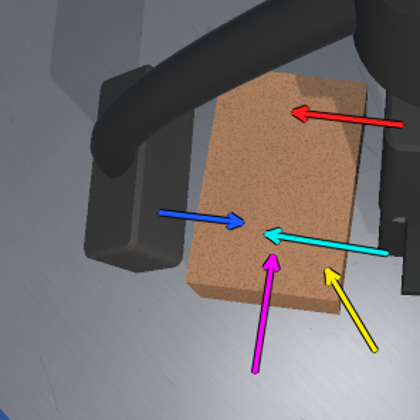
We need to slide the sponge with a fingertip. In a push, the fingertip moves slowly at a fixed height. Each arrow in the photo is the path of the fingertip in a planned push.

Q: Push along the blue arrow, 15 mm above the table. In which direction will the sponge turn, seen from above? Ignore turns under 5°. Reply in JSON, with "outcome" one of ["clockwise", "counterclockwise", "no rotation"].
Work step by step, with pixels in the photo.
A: The push goes from [160, 212] to [241, 222].
In the photo, it goes mostly right.
The center of mass is at [282, 192].
The push's line passes below the center of mass.
Pushing right, below the center of mass, turns it counterclockwise.
Answer: {"outcome": "counterclockwise"}
